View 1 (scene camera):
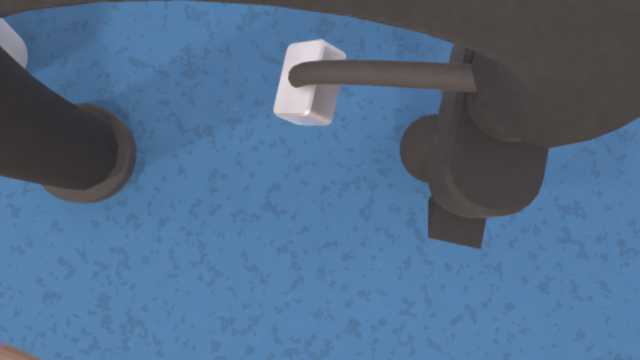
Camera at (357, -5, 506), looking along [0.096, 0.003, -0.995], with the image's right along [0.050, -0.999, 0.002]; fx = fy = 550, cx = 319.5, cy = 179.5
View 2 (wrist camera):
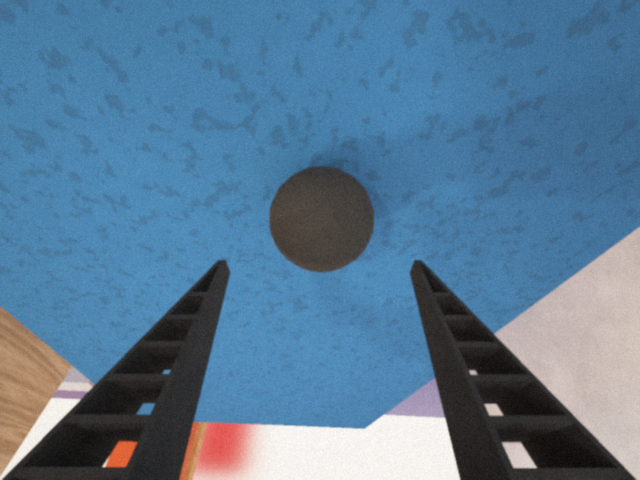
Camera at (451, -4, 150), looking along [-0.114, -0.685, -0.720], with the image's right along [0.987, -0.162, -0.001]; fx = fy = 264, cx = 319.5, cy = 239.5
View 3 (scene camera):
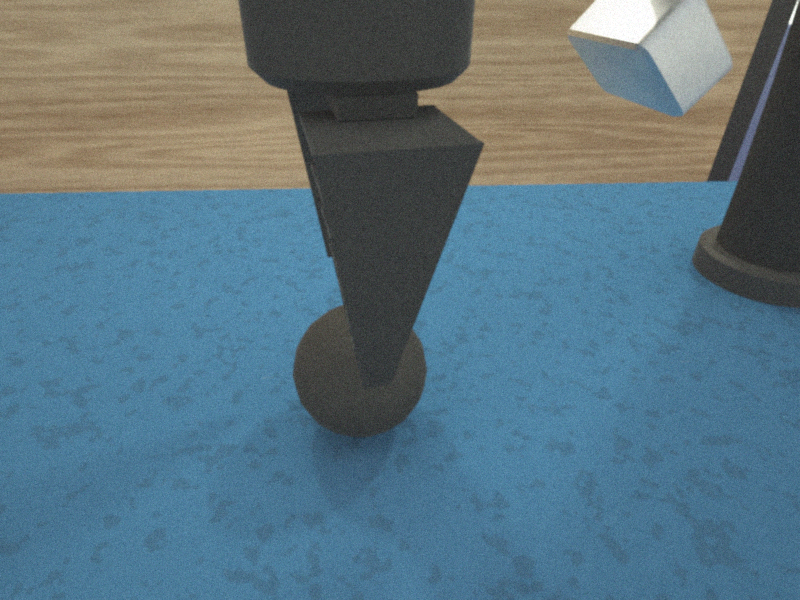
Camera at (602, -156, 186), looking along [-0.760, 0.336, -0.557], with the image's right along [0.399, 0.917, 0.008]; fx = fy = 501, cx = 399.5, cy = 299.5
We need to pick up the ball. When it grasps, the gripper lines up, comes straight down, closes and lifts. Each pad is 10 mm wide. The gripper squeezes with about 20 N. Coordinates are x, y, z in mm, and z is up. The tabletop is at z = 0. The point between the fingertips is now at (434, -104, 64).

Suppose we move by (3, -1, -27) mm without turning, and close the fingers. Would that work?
Yes

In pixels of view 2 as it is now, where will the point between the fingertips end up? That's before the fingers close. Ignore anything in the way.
(326, 231)

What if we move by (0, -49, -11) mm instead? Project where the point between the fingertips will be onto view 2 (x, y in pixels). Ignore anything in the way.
(332, 301)

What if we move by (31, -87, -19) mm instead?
(378, 316)

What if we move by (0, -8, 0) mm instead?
(322, 276)

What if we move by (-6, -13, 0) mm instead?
(313, 283)

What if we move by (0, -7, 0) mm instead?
(322, 274)

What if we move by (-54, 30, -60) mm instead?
(224, 168)

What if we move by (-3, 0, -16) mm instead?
(314, 244)
